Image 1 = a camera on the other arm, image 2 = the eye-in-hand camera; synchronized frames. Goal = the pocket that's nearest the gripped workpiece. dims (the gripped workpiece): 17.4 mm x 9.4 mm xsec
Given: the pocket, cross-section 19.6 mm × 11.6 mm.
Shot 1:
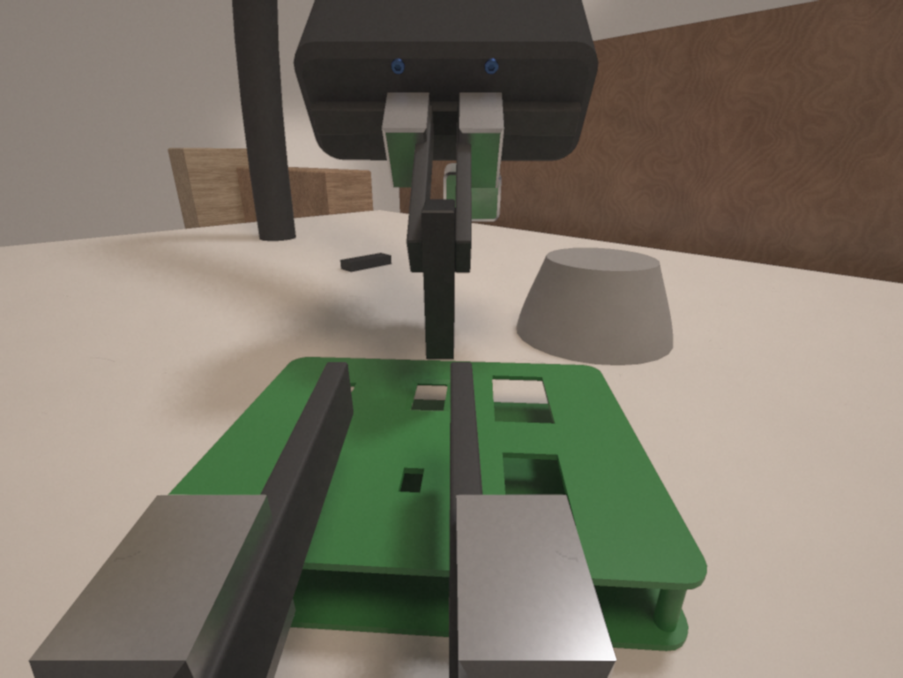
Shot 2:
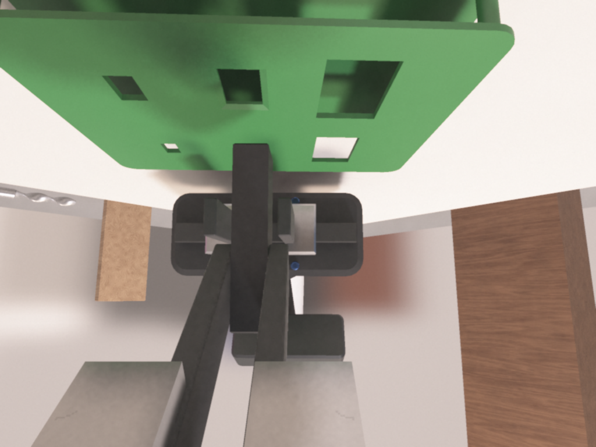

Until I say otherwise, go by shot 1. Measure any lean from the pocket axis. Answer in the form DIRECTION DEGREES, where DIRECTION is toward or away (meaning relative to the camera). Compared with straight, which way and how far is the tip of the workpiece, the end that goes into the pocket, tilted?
away 6
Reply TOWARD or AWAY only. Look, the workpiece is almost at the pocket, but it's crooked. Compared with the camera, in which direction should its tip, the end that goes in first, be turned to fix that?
TOWARD
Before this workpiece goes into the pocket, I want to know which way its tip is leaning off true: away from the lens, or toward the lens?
Away from the lens
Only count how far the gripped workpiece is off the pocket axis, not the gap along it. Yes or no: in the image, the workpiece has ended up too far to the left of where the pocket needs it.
No
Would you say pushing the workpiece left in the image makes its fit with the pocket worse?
No
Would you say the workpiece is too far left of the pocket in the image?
No
